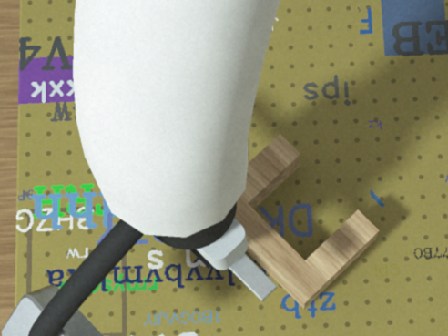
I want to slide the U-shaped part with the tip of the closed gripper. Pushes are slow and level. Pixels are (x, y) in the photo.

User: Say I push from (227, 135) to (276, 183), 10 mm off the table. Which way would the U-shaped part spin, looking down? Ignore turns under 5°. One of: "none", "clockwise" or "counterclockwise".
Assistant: clockwise
